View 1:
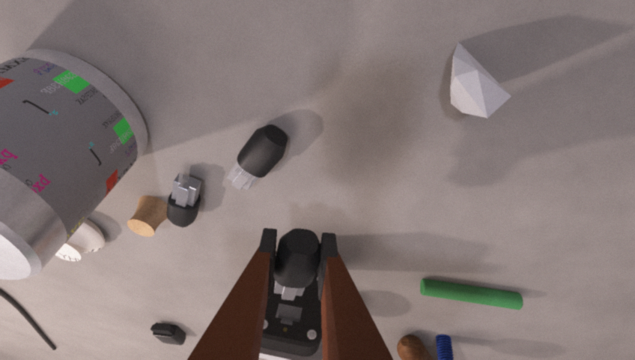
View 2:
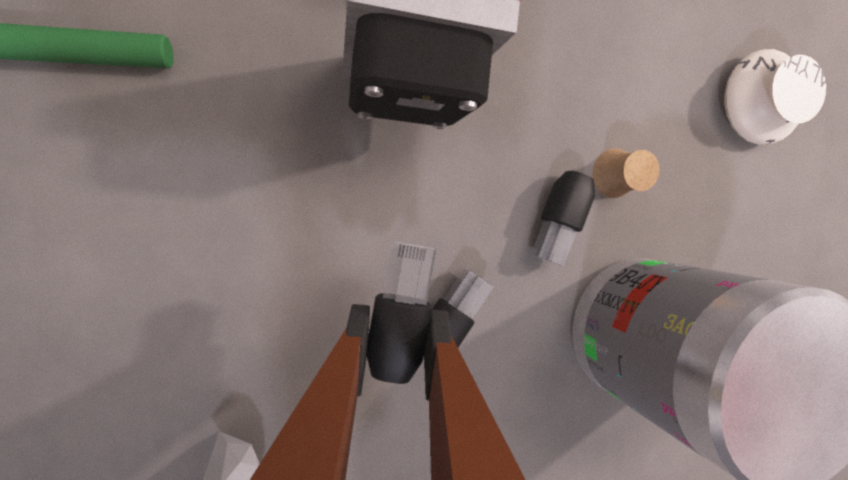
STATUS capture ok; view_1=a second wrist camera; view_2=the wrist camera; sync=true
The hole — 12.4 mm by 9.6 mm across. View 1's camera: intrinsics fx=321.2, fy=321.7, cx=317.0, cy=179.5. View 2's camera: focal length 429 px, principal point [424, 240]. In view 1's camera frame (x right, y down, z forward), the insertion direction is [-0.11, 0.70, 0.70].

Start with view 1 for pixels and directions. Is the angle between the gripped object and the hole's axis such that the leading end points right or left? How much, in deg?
left, 5°
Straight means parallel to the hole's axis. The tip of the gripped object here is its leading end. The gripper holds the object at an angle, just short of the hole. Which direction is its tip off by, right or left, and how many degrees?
Left, 5 degrees
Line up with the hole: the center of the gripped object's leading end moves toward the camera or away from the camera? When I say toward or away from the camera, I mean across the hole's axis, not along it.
away
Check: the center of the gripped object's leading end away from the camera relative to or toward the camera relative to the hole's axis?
toward
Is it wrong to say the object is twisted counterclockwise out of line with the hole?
No
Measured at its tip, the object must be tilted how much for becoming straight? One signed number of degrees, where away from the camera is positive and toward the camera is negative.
-2°
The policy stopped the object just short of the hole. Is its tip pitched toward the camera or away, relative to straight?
Its tip is pitched away from the camera.
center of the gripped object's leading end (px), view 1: [288, 287]
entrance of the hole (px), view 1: [289, 312]
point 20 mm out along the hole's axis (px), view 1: [291, 295]
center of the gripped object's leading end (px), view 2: [414, 245]
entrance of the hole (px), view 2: [419, 104]
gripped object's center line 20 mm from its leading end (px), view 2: [400, 318]
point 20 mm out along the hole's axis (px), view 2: [413, 177]
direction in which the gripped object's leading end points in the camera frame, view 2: [0.18, -0.98, -0.03]
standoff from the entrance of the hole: 38 mm
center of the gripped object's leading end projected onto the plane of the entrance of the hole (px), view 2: [427, 100]
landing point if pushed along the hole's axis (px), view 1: [285, 323]
